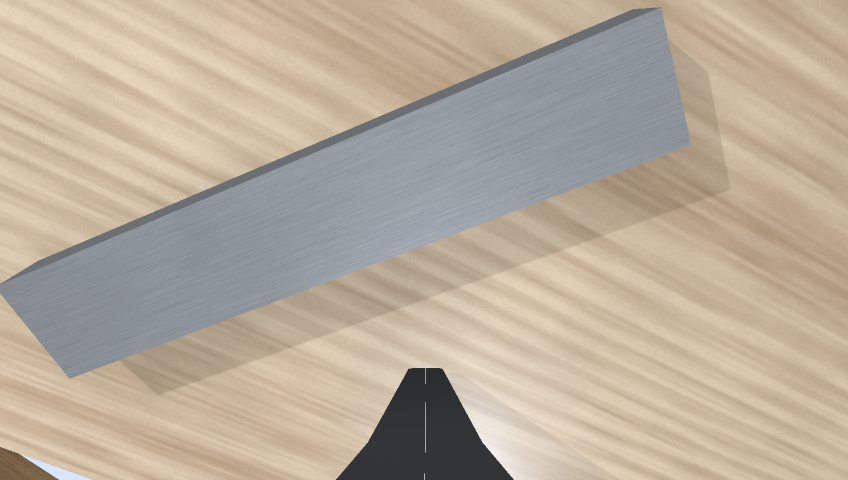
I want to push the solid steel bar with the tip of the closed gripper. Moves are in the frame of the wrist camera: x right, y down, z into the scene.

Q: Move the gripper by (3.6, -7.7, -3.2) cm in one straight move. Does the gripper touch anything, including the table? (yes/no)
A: yes

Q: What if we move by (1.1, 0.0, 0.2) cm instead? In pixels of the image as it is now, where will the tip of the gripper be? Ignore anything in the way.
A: (460, 372)
